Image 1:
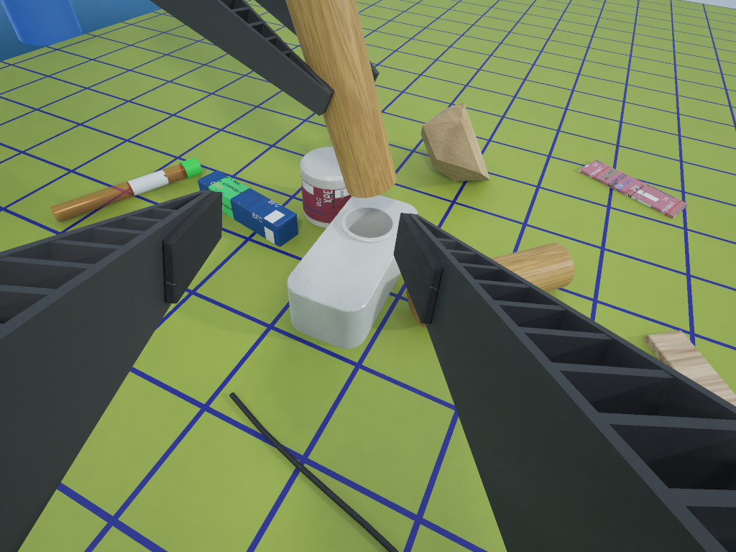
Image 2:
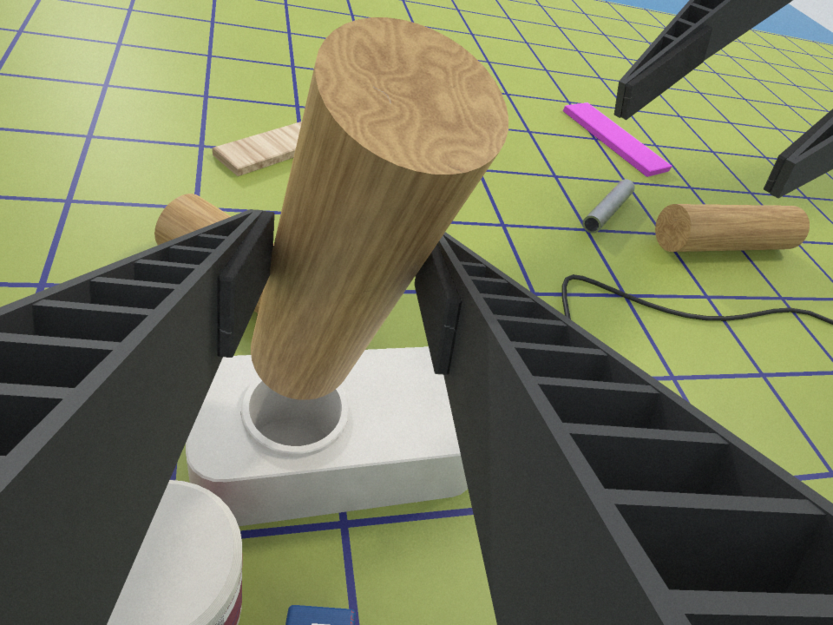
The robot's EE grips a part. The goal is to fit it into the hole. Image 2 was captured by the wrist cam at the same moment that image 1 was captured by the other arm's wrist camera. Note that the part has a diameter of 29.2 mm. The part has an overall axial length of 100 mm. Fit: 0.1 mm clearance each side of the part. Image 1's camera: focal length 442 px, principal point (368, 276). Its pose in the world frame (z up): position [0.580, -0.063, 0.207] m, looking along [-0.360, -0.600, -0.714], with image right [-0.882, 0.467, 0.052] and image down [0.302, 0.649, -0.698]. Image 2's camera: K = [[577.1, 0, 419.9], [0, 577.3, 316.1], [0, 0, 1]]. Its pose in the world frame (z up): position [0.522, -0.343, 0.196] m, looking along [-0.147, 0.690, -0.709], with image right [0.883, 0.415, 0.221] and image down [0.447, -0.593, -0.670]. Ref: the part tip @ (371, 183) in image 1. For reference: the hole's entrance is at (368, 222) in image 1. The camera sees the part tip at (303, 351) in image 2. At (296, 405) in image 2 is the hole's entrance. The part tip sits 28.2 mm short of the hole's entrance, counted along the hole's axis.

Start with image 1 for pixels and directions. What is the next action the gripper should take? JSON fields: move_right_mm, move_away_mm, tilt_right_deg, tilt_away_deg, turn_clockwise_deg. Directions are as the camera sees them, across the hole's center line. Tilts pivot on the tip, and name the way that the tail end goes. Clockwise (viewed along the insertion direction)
{"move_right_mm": 0.0, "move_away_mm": 0.0, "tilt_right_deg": 17, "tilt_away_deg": -3, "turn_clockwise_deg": 0}
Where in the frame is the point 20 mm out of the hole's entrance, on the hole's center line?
(370, 195)
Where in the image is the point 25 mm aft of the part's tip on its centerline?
(360, 143)
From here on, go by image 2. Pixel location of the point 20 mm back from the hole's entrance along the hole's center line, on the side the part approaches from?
(300, 368)
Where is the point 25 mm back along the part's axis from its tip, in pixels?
(319, 314)
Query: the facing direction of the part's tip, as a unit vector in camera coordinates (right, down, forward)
[-0.33, 0.42, 0.84]
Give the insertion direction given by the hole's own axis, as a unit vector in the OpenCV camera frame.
[-0.22, 0.67, 0.71]
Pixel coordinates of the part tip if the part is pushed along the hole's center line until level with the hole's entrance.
(296, 405)
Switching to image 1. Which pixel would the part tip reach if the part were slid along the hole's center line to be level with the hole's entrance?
(368, 222)
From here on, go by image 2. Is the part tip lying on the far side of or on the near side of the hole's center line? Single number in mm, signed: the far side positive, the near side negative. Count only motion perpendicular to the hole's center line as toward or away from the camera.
0.0
